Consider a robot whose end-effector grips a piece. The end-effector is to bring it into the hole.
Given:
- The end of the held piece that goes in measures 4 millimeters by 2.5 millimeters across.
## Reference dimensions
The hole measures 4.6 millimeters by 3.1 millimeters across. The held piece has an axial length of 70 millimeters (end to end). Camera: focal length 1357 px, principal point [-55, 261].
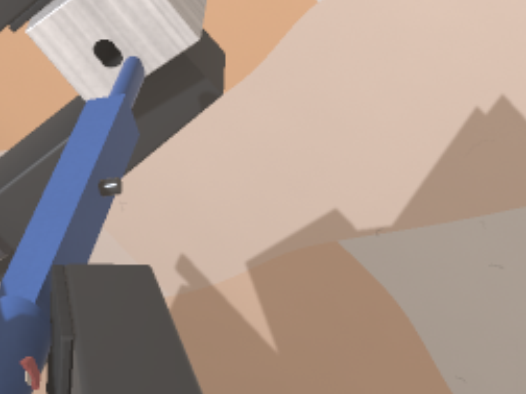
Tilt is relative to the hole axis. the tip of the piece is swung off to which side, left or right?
right

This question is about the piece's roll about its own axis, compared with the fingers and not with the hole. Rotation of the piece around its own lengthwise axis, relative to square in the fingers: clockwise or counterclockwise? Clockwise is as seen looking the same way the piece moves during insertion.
Counterclockwise

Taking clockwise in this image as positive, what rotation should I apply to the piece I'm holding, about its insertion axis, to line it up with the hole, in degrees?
-22°

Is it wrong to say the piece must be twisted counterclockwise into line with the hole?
No

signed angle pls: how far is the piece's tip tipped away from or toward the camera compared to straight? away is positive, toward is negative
-6°

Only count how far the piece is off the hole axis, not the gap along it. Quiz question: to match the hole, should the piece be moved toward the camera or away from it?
Away from it

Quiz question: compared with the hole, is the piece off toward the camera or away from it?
Toward it

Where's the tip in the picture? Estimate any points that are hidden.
[135, 68]

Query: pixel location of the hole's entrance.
[108, 53]

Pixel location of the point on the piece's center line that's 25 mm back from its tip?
[90, 170]

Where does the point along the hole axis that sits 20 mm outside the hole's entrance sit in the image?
[88, 119]

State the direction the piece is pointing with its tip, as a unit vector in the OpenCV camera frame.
[0.32, -0.61, 0.73]

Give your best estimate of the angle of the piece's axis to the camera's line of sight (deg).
33

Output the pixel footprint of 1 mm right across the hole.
7.1

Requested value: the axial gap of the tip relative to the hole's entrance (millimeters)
5

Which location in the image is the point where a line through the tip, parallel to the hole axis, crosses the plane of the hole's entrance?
[139, 52]
